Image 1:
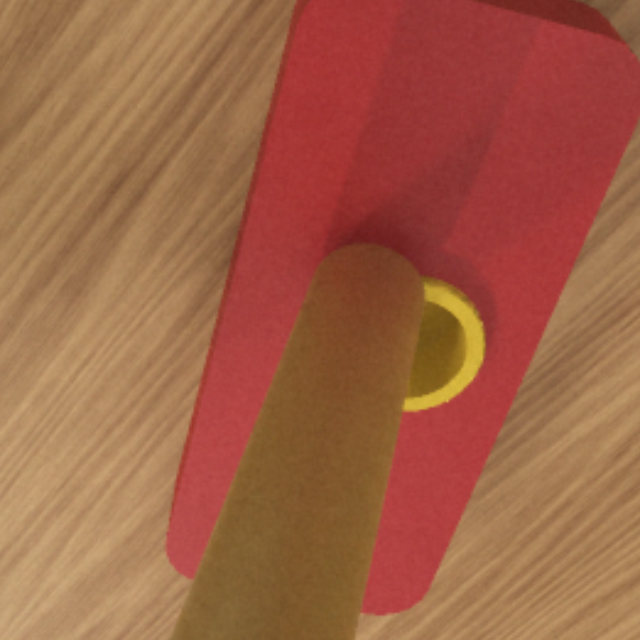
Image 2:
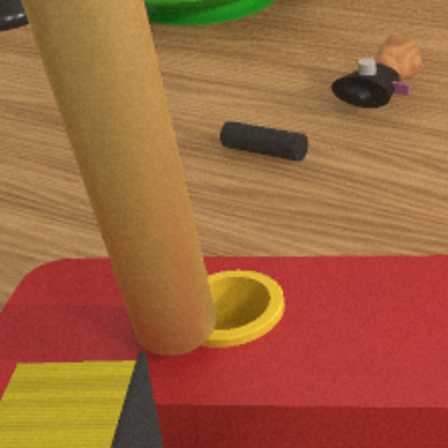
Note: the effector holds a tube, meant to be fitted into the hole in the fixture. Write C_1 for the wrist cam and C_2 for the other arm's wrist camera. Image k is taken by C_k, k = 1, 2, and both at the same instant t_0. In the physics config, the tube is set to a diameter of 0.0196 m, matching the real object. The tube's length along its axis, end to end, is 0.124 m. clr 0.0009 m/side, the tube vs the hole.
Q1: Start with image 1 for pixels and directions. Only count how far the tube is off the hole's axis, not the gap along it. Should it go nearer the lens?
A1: No
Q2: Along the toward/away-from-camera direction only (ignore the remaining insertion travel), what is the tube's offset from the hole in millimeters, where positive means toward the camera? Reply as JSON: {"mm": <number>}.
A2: {"mm": 13.6}
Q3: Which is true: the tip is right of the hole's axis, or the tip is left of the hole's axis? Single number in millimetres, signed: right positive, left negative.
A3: -5.7
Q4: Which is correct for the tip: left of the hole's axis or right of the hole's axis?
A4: Left
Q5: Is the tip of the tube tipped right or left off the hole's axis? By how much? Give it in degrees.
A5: Right, 11.2 deg
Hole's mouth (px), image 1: (407, 350)
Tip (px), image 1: (367, 294)
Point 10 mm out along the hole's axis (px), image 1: (411, 382)
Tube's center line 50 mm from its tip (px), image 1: (309, 488)
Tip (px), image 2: (175, 322)
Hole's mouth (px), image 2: (228, 302)
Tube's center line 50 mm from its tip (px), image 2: (130, 165)
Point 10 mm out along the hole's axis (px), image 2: (221, 270)
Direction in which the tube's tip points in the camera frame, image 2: [0.04, 0.70, 0.71]
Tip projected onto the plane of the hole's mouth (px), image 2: (177, 329)
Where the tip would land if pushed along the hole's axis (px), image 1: (367, 288)
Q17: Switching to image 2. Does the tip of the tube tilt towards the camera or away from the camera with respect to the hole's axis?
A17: Away
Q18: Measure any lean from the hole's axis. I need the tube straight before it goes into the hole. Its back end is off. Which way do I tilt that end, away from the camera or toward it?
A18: Away from the camera.
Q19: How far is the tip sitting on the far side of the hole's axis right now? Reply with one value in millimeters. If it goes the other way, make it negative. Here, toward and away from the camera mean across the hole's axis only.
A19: -6.1
